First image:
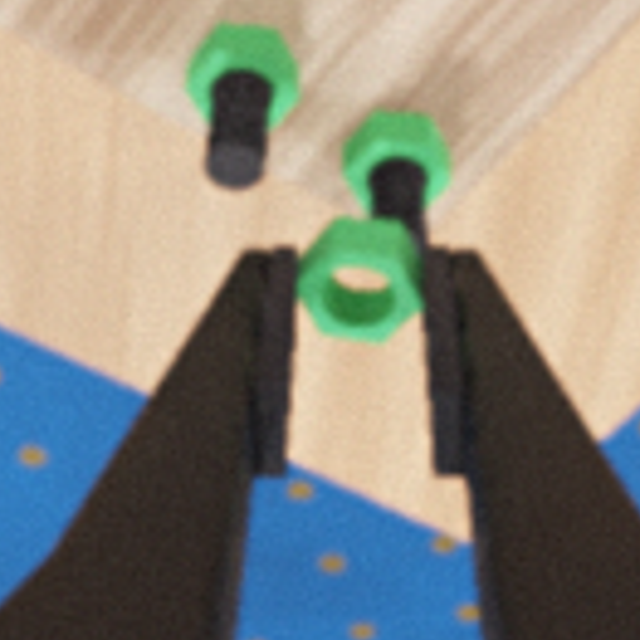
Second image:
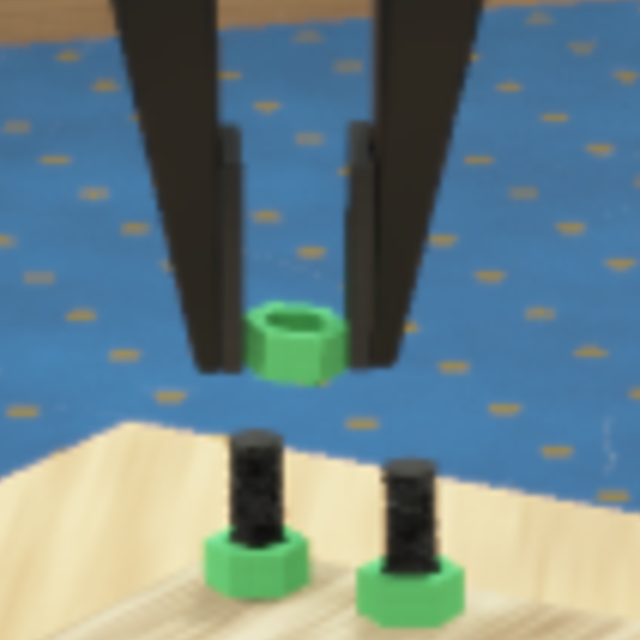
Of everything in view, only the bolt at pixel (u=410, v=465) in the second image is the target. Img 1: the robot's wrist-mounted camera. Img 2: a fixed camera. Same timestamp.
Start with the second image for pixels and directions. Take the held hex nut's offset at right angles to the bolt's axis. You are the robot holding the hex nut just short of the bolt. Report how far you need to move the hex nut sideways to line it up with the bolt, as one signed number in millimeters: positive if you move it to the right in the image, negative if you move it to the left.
+12 mm

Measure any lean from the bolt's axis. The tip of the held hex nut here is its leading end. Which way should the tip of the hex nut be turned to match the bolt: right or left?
Right
